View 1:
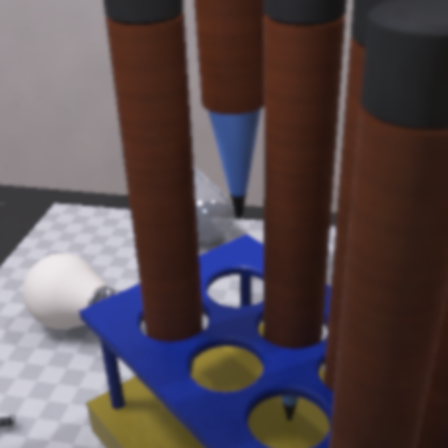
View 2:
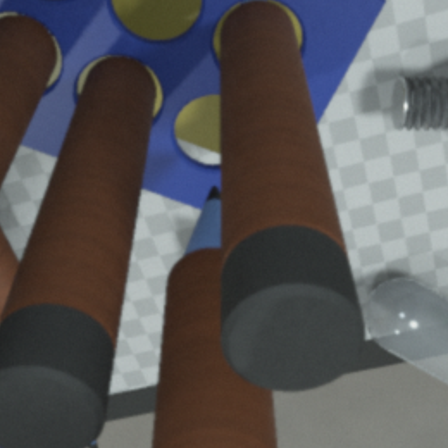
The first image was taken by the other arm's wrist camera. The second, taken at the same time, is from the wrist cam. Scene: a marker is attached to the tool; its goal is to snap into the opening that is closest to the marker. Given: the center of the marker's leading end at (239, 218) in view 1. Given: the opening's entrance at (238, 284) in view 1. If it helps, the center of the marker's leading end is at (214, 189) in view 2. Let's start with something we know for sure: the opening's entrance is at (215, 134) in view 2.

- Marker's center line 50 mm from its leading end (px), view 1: (232, 60)
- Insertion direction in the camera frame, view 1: [0.02, 0.83, 0.56]
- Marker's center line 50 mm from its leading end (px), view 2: (214, 326)
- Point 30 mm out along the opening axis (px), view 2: (214, 195)
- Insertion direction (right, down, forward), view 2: [0.00, -0.58, 0.81]
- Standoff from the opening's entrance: 25 mm
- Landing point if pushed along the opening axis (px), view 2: (215, 138)
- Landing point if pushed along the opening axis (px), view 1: (240, 282)

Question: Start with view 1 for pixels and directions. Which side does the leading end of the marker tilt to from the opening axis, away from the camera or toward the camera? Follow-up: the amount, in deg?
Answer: Away, 1.5°

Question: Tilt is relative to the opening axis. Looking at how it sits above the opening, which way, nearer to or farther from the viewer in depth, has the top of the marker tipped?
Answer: Toward the viewer

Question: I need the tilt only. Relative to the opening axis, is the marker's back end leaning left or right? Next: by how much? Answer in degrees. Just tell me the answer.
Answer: Left, 1.1°

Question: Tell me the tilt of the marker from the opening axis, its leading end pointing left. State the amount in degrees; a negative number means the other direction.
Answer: -1.1

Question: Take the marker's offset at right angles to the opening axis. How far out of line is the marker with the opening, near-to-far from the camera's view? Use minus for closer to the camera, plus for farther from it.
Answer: +1 mm

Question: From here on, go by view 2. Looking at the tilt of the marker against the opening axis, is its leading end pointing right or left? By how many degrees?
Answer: Left, 0.2°

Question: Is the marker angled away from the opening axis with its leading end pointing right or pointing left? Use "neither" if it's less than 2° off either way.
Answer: neither

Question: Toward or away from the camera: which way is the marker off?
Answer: Away from the camera

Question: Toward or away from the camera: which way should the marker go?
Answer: Toward the camera

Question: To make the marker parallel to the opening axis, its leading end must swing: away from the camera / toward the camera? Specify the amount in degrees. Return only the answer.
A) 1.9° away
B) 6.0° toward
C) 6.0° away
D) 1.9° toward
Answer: D

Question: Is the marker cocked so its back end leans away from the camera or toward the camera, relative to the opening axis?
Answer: Toward
